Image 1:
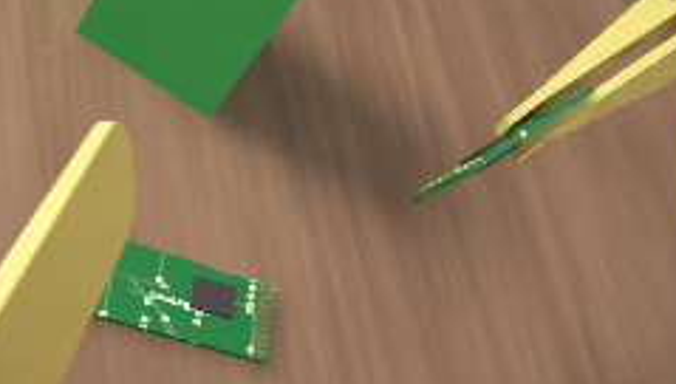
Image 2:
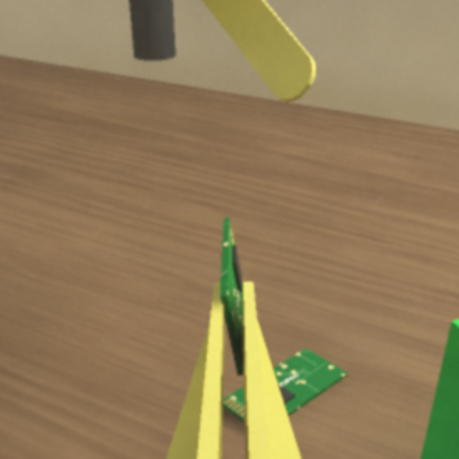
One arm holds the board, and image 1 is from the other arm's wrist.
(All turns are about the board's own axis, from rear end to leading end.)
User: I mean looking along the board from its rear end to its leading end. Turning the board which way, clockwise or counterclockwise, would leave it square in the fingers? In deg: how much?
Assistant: 10 deg clockwise
